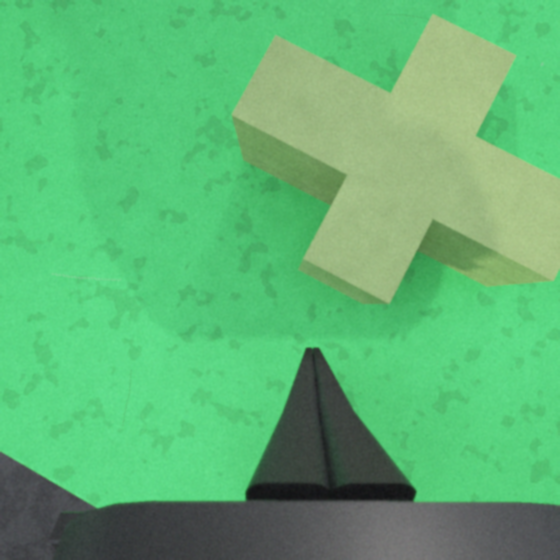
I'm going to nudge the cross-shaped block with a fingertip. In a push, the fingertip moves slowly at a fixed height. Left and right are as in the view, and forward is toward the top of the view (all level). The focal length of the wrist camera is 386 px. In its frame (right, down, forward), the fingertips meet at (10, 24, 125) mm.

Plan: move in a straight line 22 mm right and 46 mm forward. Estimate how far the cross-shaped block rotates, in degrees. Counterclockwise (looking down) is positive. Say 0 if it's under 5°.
0
